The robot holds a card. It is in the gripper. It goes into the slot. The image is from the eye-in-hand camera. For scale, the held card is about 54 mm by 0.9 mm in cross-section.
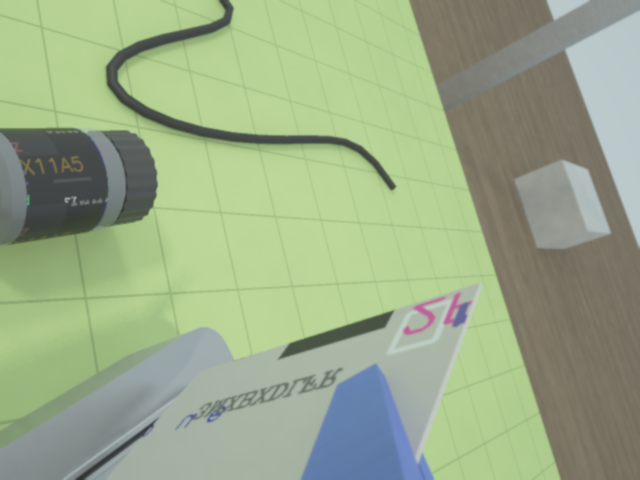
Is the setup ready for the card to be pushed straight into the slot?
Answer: Not yet. Turn the card 11.6° clockwise, as seen from its tail end. Then guide it straight in.
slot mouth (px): (122, 447)
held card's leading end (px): (138, 444)
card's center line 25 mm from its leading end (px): (205, 428)
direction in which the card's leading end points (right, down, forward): [-0.75, 0.32, 0.57]
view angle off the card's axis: 34.4°
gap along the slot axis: 7 mm
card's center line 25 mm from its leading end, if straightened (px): (203, 429)
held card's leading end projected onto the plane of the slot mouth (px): (122, 447)
